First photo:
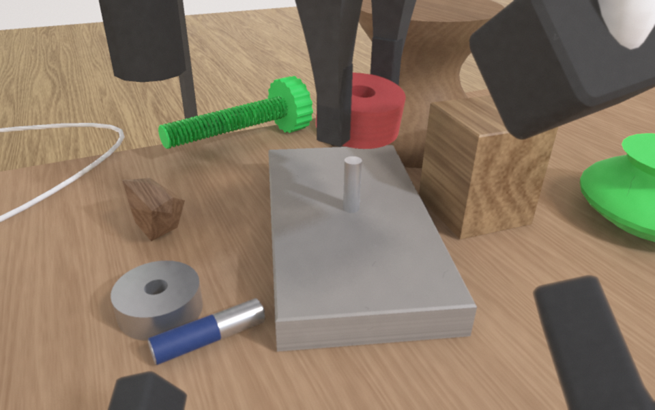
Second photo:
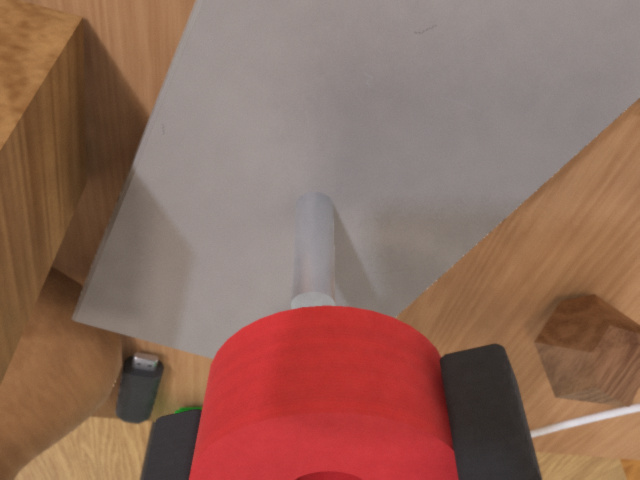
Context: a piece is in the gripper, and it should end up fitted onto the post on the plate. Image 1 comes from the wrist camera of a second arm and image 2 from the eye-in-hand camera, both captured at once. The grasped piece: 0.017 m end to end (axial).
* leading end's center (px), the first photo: (356, 126)
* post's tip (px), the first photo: (353, 160)
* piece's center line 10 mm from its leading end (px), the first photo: (359, 106)
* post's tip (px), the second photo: (313, 305)
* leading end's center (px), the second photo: (327, 387)
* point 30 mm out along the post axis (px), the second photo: (310, 468)
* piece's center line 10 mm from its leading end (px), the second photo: (328, 445)
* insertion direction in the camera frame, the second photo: [0.00, -0.73, 0.68]
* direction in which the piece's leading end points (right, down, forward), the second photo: [0.00, -0.63, 0.78]
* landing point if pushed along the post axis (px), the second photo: (326, 290)
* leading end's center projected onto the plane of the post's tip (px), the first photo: (355, 165)
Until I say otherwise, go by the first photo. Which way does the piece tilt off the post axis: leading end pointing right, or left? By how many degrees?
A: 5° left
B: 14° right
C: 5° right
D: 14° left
A
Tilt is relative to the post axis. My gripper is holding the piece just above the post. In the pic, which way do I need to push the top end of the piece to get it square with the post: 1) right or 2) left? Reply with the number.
2
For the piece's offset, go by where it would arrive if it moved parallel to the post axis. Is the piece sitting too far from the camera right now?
No
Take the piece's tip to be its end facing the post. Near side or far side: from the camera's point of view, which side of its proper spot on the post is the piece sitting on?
Near side
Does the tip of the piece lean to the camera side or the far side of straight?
It leans to the far side, by 6°.
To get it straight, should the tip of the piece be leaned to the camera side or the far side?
Lean it 6° to the camera side.
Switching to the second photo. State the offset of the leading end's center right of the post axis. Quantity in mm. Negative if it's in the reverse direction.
+2
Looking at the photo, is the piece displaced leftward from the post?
No
